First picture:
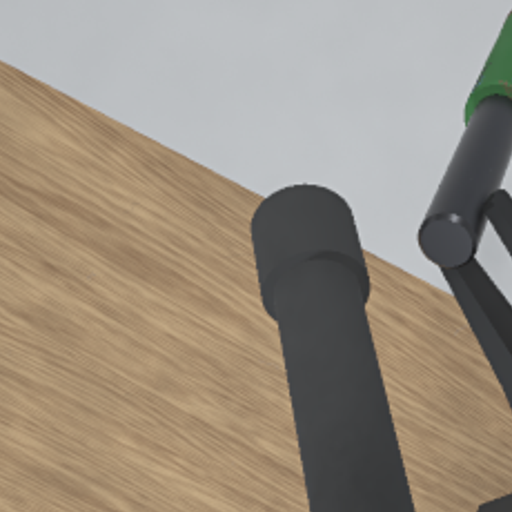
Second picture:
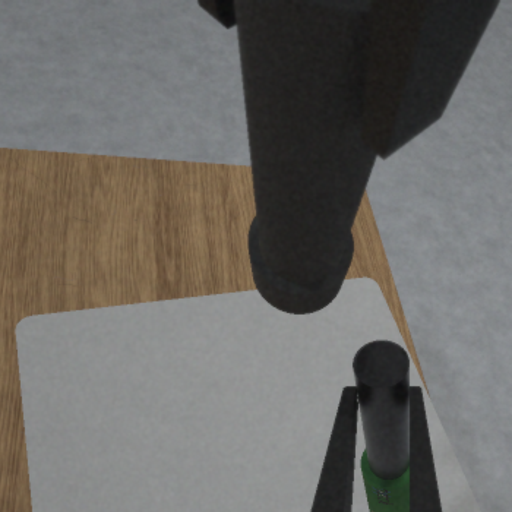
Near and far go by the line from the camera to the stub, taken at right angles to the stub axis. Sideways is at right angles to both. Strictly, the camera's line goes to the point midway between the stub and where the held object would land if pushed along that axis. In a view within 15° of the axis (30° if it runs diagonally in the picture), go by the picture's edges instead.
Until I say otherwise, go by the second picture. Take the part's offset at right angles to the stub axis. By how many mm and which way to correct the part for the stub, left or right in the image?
15 mm right
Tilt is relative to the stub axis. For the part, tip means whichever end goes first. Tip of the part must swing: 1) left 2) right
2
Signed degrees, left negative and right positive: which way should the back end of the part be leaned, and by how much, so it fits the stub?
-8°
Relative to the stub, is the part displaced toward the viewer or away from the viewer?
Away from the viewer
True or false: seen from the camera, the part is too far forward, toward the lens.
False
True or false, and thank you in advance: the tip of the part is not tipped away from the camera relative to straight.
False
